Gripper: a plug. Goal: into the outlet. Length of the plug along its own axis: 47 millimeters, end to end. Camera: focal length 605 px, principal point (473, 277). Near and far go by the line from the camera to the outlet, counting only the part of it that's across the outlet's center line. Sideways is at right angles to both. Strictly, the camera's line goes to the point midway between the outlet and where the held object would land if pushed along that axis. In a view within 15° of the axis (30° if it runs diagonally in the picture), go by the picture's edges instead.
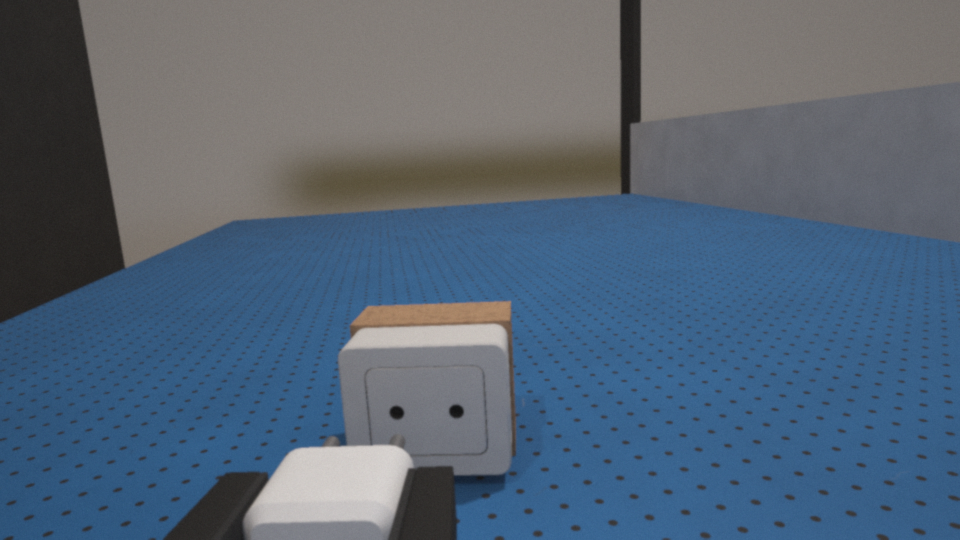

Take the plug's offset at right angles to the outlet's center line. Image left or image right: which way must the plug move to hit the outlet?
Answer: Image right
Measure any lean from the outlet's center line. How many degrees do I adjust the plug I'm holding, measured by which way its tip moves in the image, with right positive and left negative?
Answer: 2°
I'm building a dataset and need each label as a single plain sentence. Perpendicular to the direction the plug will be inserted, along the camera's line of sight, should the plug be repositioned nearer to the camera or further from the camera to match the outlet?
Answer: It should be repositioned nearer to the camera.
